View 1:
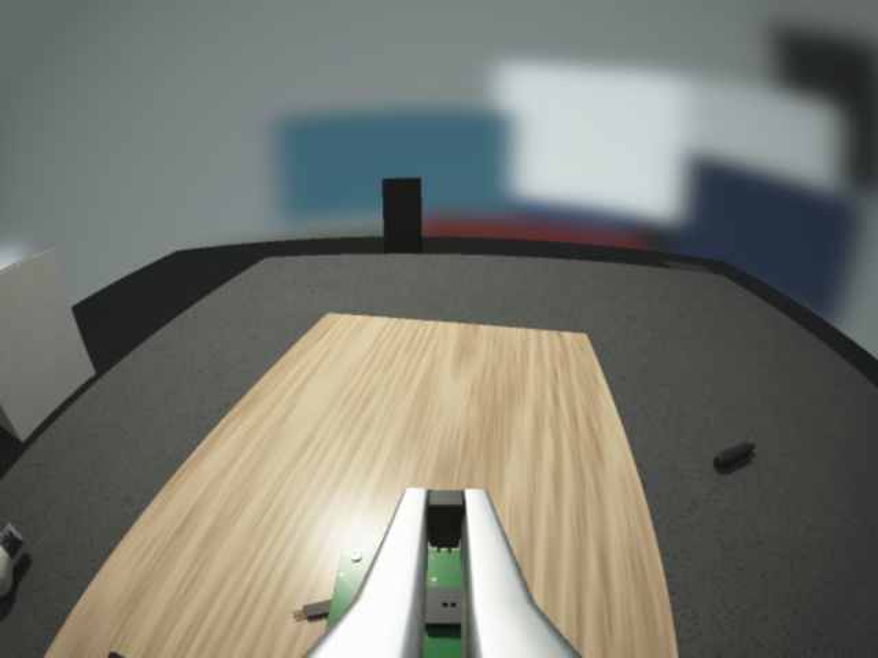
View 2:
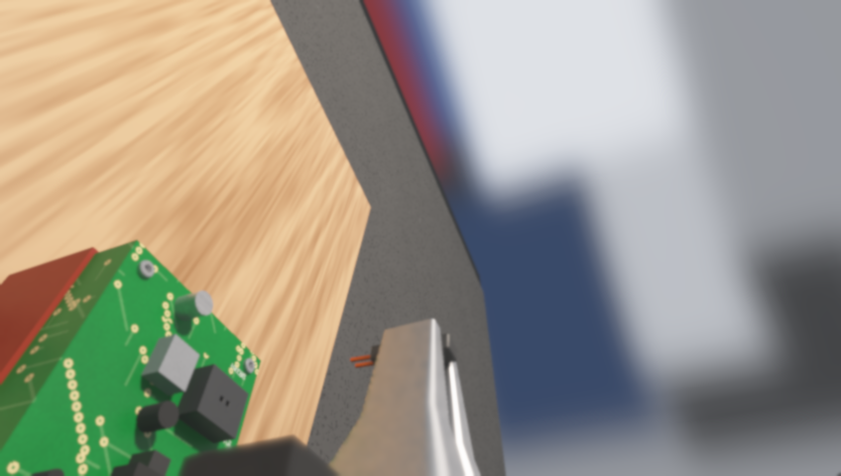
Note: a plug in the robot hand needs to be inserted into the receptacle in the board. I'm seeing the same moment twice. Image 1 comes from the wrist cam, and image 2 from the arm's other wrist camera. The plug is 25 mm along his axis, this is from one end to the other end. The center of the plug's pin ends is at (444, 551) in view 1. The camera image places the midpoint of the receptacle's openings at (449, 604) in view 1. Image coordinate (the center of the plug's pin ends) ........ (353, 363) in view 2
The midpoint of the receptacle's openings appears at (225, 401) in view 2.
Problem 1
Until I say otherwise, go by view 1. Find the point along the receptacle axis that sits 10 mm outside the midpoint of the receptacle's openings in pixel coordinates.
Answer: (450, 594)
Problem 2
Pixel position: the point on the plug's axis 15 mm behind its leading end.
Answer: (445, 522)
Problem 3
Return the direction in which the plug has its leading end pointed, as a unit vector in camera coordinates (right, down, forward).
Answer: [0.00, 0.86, 0.52]
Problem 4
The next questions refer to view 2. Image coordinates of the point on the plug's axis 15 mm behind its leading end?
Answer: (411, 353)
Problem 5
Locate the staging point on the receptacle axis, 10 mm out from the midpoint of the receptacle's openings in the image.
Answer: (258, 394)
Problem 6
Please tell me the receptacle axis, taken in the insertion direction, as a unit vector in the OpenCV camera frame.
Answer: [-0.94, 0.26, 0.23]
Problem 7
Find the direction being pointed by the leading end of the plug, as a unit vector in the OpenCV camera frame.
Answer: [-0.93, 0.21, 0.29]
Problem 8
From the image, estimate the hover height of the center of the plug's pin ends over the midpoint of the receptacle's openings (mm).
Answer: 37
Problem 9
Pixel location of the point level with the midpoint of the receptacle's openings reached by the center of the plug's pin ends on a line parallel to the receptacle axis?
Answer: (221, 392)
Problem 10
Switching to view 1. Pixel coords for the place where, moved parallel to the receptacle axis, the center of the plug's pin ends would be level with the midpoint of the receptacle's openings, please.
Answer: (441, 601)
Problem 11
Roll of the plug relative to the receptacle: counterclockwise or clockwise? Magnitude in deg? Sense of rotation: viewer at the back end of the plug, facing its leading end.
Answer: 0°
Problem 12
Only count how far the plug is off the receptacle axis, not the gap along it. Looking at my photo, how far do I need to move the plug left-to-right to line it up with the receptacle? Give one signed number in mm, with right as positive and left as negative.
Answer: +2 mm
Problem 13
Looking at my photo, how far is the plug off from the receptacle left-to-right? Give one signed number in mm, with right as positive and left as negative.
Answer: -2 mm
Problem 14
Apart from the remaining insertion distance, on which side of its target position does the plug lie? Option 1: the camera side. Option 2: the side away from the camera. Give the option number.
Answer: 2
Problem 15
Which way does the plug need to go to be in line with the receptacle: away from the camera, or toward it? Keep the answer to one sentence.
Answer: It needs to go toward the camera.
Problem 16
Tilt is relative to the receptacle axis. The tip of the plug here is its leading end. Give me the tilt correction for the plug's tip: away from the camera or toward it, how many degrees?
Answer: Toward the camera, 4°
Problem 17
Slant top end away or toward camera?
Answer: away
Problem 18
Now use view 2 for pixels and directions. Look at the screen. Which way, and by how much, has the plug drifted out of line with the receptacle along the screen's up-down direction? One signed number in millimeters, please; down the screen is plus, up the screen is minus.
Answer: -2 mm
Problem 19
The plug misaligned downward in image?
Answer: No
